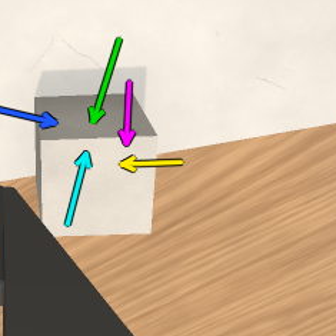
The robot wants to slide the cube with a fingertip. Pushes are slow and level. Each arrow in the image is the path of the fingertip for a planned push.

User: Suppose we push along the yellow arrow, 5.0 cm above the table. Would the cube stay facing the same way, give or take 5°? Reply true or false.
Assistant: false

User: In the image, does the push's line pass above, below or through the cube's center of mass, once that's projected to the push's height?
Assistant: Above it

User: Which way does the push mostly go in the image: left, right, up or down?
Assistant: left
